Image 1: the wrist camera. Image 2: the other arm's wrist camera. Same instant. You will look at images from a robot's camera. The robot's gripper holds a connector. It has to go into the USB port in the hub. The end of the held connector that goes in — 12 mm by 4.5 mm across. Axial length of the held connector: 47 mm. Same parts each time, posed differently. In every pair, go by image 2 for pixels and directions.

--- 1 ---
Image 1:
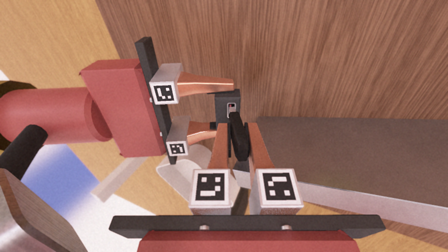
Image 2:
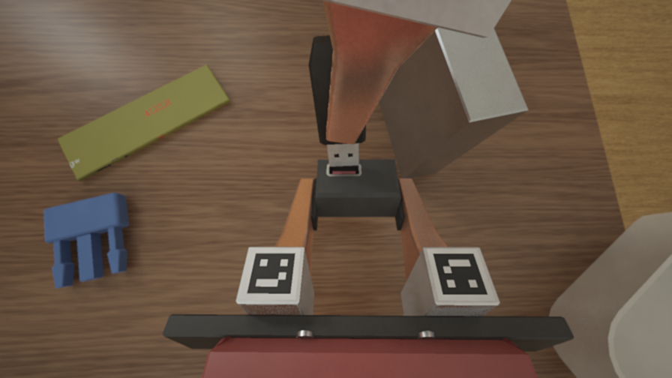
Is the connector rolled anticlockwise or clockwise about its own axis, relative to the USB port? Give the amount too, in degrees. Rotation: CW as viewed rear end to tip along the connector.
0.0 degrees
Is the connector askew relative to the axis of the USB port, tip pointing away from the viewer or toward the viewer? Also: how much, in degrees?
Toward, 6.4 degrees
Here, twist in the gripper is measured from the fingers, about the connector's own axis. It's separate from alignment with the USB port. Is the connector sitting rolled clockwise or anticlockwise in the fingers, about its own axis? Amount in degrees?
Anticlockwise, 0.2 degrees
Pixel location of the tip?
(344, 162)
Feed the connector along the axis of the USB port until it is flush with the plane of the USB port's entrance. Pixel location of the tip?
(344, 169)
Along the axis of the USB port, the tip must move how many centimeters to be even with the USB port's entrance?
0.44 cm

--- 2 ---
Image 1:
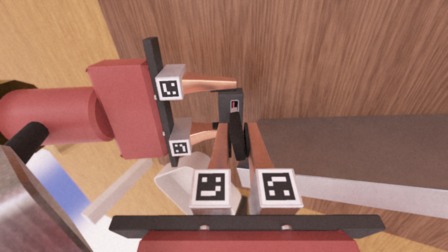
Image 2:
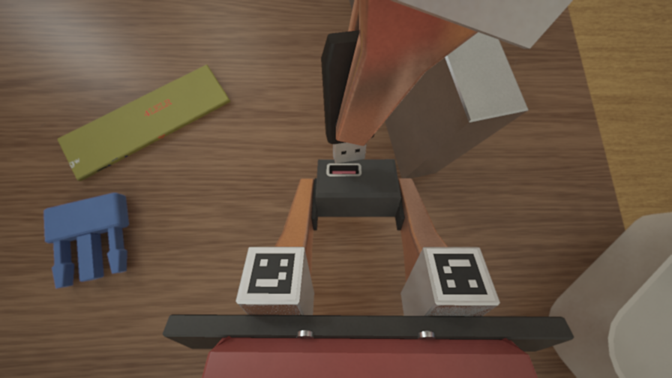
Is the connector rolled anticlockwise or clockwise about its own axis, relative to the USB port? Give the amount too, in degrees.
Anticlockwise, 11.7 degrees
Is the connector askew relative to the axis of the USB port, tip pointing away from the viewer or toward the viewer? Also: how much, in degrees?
Away, 1.4 degrees
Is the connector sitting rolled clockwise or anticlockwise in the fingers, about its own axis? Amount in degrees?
Anticlockwise, 11.7 degrees
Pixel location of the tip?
(348, 157)
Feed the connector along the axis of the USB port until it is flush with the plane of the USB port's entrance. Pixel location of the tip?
(348, 169)
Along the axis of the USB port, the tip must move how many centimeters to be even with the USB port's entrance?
0.73 cm

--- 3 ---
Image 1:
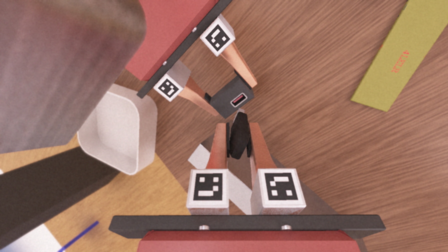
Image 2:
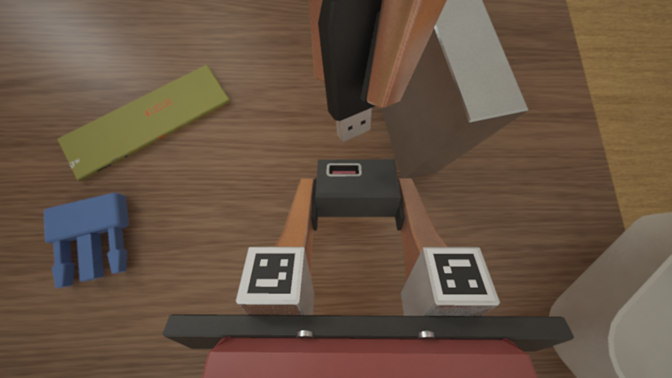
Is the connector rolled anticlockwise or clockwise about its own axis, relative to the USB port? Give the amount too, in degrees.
Anticlockwise, 27.9 degrees
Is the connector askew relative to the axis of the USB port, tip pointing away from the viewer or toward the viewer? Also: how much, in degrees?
Away, 4.6 degrees
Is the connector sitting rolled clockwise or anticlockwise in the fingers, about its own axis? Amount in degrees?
Clockwise, 21.1 degrees
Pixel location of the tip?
(353, 132)
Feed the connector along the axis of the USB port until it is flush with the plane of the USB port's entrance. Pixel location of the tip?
(352, 162)
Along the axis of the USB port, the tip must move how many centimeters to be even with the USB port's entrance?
1.72 cm

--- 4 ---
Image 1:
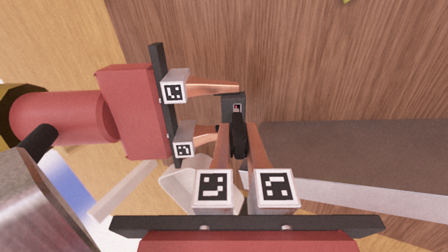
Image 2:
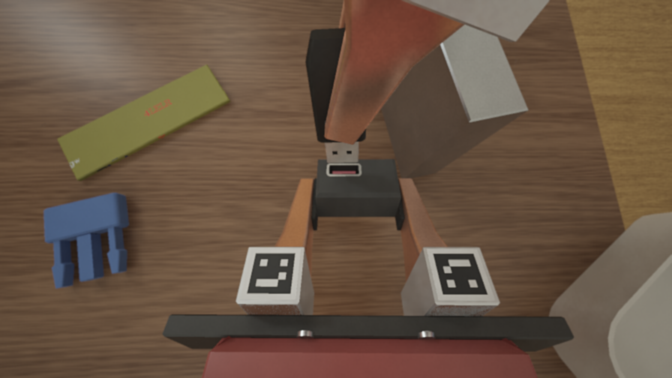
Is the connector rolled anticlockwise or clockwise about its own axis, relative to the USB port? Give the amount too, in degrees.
Clockwise, 0.3 degrees
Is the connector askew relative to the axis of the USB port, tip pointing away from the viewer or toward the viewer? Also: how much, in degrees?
0.0 degrees
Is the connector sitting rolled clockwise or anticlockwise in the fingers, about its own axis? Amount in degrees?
0.0 degrees
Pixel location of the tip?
(342, 158)
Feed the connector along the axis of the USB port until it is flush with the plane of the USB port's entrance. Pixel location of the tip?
(342, 172)
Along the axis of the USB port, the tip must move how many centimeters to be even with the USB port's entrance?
0.83 cm

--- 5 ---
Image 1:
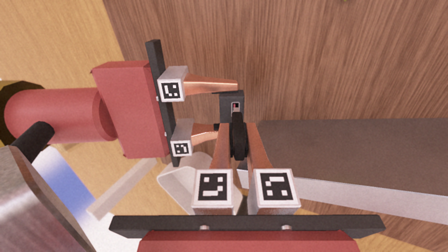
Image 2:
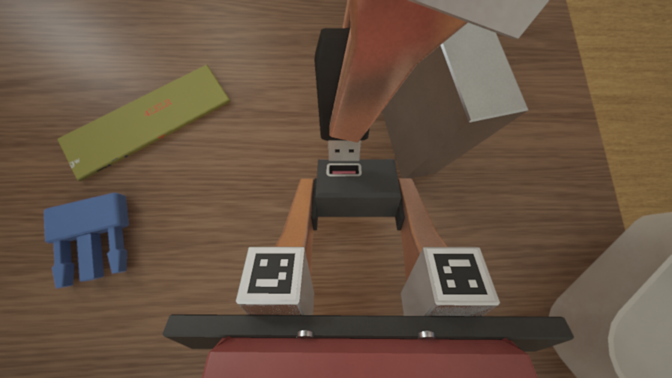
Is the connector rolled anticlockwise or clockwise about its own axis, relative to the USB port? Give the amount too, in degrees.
0.0 degrees
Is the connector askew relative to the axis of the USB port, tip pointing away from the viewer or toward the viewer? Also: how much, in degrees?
0.0 degrees
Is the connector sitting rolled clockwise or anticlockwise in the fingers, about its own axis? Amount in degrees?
0.0 degrees
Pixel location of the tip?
(344, 157)
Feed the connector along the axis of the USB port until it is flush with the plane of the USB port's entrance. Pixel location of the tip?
(343, 169)
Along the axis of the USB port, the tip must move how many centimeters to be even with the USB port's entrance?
0.77 cm

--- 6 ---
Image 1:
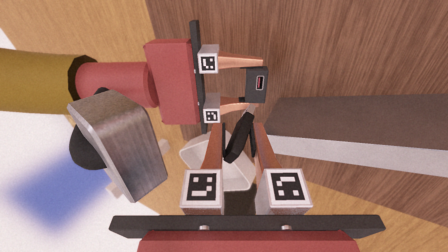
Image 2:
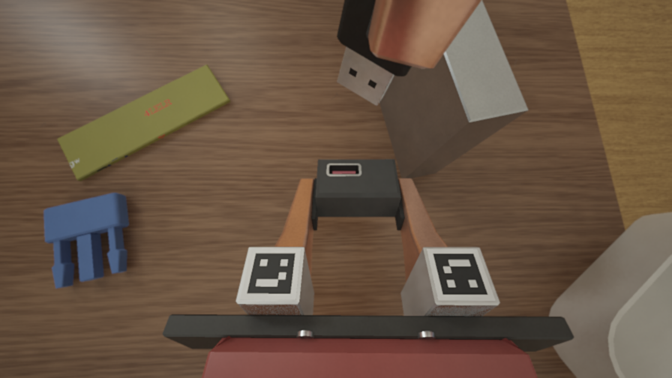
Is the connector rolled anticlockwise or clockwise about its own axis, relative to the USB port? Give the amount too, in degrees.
Clockwise, 27.8 degrees
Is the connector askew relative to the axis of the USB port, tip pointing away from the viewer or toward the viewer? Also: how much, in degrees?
Away, 15.1 degrees
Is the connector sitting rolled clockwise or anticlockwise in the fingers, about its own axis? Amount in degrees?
Clockwise, 25.2 degrees
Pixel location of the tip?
(360, 88)
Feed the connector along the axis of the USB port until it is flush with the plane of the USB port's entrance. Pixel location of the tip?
(353, 192)
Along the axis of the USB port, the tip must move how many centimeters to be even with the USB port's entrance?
4.57 cm
